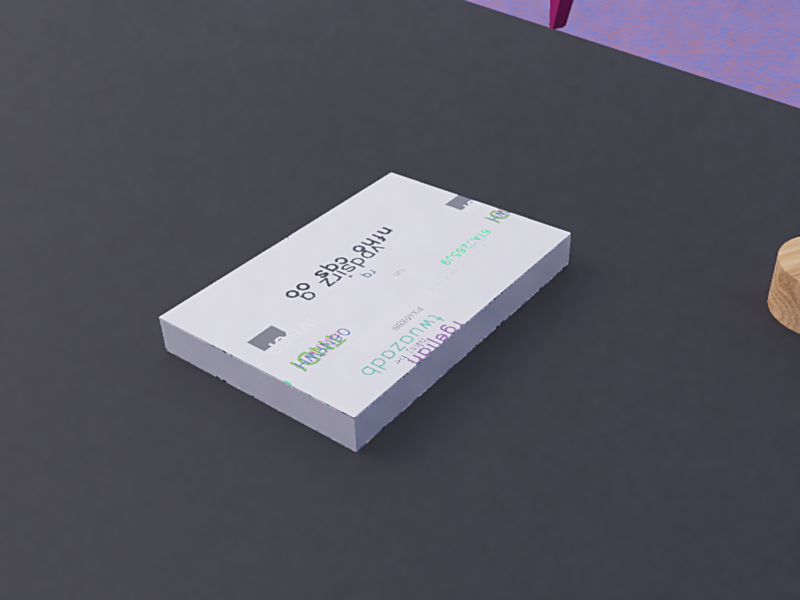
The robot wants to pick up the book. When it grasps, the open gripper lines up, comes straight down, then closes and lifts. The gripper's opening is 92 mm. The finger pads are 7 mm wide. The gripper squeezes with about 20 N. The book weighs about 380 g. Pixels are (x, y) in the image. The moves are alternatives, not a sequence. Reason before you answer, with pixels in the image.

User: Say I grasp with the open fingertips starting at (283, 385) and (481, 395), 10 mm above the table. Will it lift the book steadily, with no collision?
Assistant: Way in: a finger hits the book at (280, 370).
Answer: No.

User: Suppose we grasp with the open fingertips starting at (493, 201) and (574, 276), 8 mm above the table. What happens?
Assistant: Way in: clear.
The fingers overlap it by 13 mm from their tips.
They meet a corner or a slope.
That's too steep for friction to hold.
Answer: It slips out as the fingers close.
